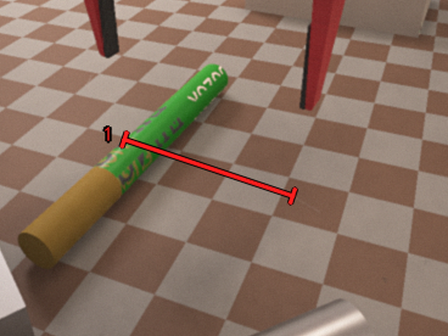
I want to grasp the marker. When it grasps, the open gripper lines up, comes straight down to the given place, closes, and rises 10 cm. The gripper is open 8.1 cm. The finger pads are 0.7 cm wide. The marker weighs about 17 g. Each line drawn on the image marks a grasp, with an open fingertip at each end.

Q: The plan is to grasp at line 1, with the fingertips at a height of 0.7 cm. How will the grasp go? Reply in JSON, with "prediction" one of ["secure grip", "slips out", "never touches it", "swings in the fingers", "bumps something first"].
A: {"prediction": "secure grip"}
